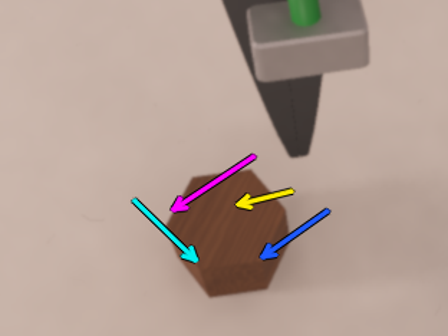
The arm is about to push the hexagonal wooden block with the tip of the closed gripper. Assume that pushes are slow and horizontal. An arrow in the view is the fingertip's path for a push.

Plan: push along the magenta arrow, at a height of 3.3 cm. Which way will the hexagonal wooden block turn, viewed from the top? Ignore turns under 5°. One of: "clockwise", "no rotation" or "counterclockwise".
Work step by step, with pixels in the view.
The push goes from (253, 156) to (173, 209).
In the view, it goes mostly left.
The center of mass is at (230, 233). Projected to the push's height, it's at (228, 226).
The push's line passes above the center of mass.
Pushing left, above the center of mass, turns it counterclockwise.
Answer: counterclockwise
